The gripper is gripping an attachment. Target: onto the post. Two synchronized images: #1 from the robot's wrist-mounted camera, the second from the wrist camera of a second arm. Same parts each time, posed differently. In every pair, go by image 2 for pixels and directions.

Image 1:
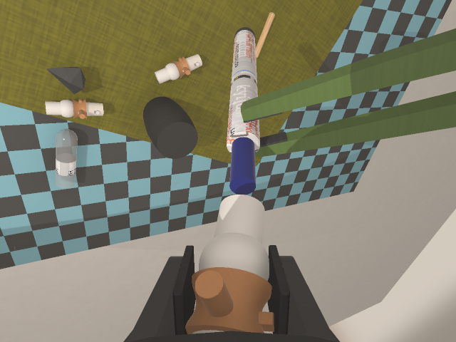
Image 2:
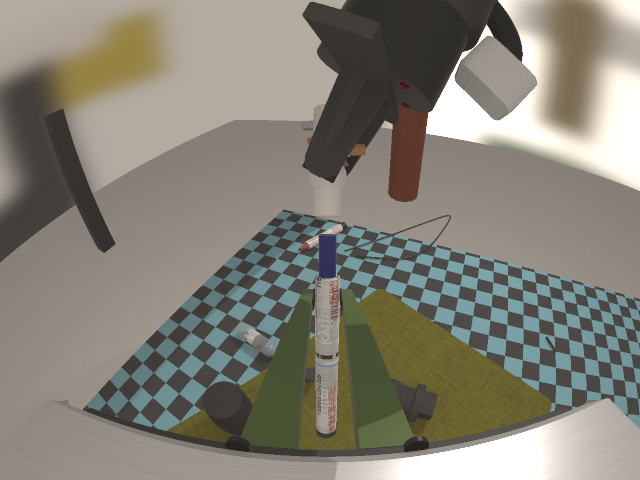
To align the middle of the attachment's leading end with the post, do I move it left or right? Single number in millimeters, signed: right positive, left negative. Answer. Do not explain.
0.0
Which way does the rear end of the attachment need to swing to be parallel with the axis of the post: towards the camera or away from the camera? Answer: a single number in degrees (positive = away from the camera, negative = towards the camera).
-6
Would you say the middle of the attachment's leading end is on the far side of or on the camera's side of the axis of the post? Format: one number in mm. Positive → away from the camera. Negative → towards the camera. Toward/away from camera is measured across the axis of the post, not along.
0.0
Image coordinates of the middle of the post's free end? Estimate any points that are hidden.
(327, 235)
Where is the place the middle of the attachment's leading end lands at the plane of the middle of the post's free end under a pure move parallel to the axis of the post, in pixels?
(327, 235)

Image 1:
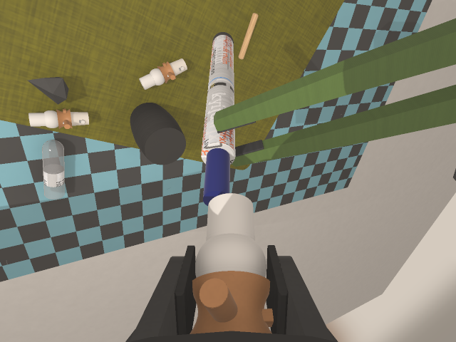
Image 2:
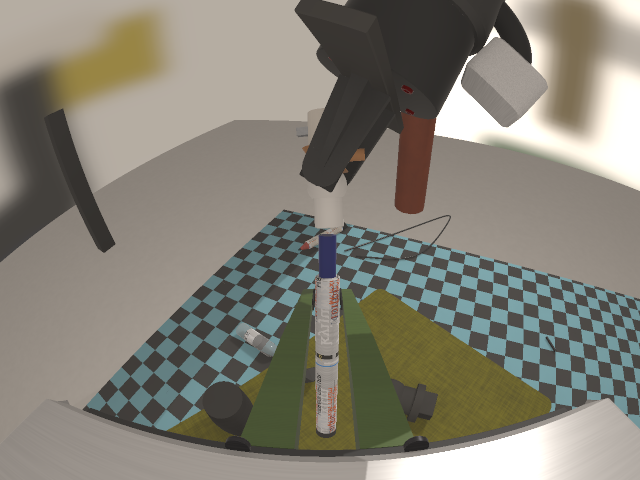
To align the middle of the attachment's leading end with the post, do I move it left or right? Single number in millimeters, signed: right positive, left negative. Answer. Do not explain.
-1.0
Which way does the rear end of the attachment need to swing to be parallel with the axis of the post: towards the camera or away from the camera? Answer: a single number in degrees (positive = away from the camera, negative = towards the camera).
-1
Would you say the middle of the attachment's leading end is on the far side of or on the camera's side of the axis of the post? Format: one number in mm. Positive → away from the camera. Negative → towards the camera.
-5.1
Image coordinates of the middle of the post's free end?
(327, 235)
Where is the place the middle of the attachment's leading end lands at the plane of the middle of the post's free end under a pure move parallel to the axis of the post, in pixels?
(329, 236)

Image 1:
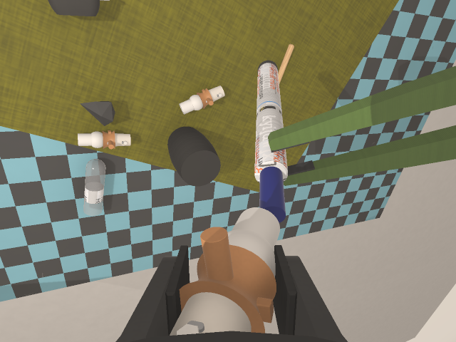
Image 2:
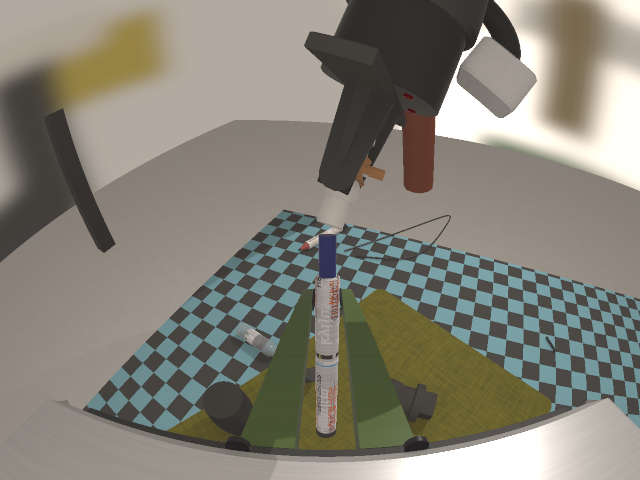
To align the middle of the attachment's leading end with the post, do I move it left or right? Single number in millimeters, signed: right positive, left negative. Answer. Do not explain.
-0.9
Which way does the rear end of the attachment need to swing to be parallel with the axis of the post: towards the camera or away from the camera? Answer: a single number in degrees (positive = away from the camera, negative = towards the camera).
-9
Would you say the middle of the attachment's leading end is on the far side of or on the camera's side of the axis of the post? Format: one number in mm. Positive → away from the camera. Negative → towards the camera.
4.3
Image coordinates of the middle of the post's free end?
(327, 235)
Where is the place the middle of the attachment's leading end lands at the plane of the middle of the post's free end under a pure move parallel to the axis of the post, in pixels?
(329, 233)
